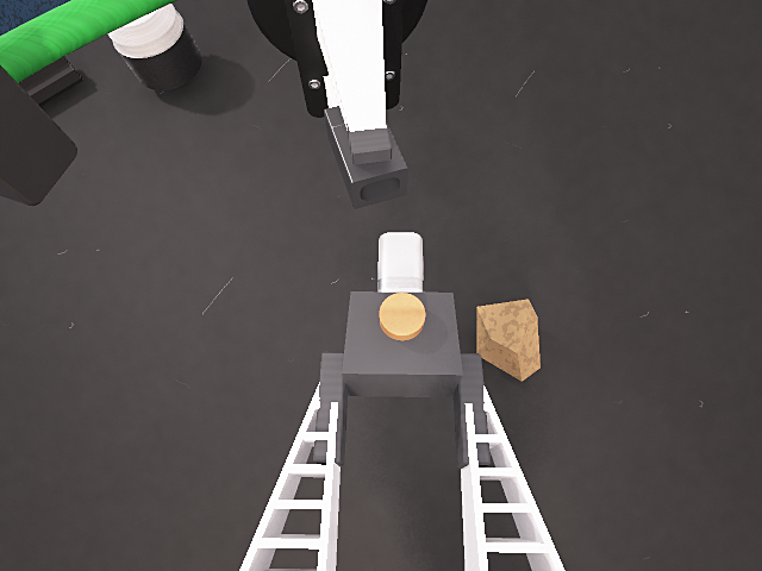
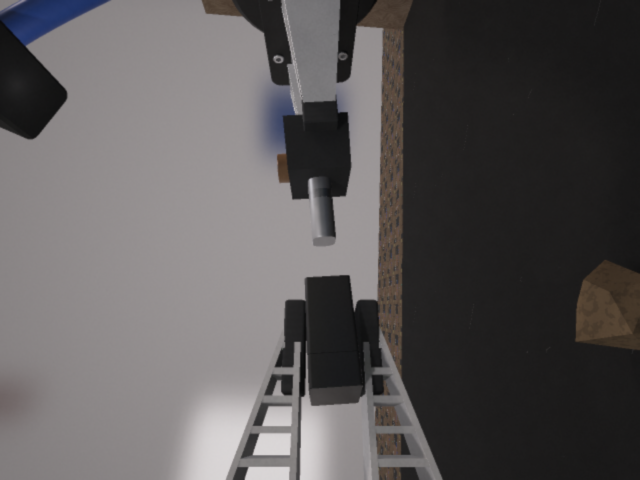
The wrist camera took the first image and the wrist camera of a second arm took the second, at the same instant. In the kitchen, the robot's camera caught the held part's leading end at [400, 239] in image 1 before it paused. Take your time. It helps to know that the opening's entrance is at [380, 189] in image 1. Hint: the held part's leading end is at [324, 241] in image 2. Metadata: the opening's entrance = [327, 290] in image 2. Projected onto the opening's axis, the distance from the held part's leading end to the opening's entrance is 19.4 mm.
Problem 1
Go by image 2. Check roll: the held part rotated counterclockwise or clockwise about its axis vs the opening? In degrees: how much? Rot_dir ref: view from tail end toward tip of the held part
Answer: 0°
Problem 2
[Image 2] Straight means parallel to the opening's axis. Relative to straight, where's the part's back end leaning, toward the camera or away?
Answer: It's leaning toward the camera.
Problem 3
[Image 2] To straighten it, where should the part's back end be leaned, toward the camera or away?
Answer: It should be leaned away from the camera.
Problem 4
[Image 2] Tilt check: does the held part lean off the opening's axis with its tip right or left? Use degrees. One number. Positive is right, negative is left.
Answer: 0
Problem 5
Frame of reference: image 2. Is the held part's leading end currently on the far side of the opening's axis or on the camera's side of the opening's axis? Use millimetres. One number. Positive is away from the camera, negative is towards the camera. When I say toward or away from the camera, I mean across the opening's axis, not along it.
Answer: 0.0
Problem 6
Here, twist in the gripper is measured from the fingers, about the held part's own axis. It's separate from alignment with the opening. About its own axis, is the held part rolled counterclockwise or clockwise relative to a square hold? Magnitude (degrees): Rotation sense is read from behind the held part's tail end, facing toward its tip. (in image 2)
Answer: 0°
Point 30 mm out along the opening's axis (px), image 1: [413, 269]
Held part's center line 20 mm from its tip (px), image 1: [400, 301]
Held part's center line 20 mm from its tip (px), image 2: [319, 190]
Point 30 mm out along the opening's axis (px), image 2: [321, 218]
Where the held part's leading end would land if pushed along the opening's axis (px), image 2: [327, 290]
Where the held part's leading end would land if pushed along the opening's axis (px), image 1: [380, 189]
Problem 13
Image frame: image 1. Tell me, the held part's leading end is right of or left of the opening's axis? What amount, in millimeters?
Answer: 0.1 mm left
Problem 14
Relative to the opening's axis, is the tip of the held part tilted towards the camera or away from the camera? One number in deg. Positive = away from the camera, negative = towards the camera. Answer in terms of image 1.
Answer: 5
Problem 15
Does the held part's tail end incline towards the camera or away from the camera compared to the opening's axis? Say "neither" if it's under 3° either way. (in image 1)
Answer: Towards
